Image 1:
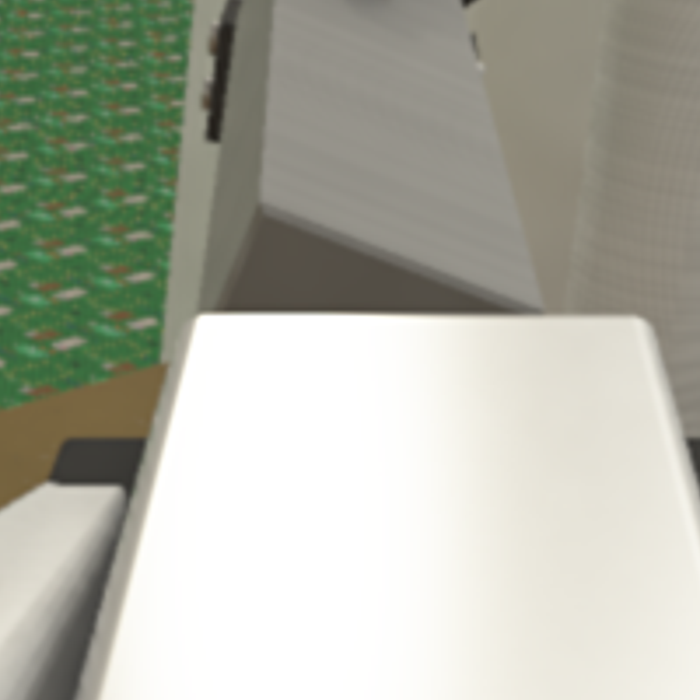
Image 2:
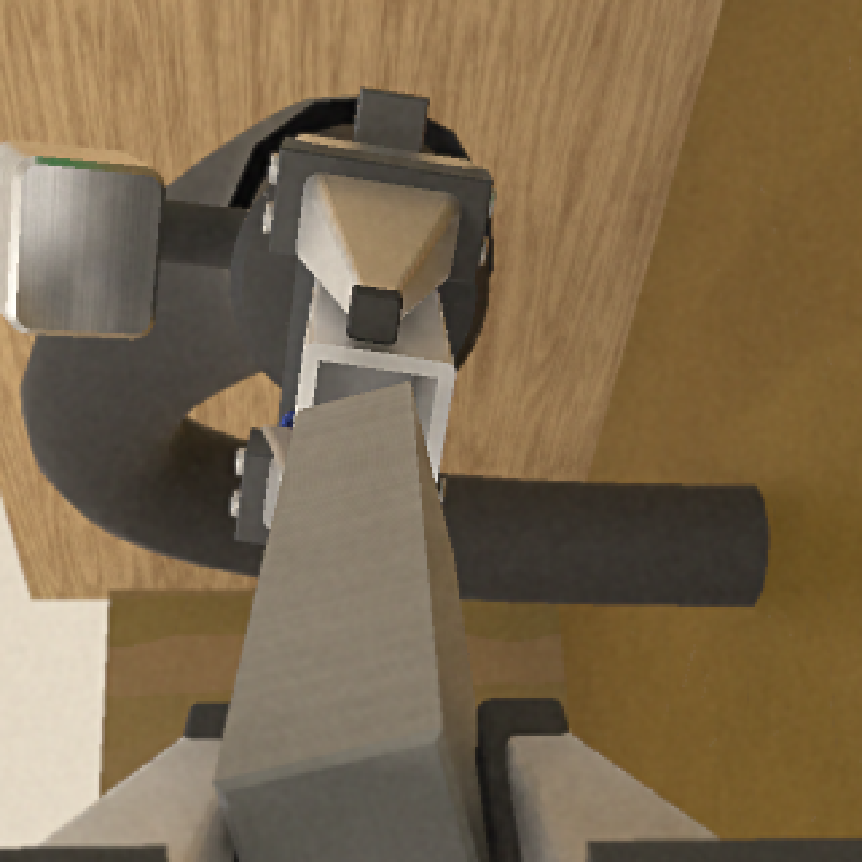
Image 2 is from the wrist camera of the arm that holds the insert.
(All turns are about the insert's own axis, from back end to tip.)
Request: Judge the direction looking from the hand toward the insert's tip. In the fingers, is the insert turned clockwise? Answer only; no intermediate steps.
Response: no
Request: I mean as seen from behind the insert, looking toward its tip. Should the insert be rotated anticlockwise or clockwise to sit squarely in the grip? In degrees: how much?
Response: clockwise, 14°
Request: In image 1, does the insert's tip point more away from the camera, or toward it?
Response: toward
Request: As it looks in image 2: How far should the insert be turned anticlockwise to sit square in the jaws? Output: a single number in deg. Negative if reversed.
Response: -14
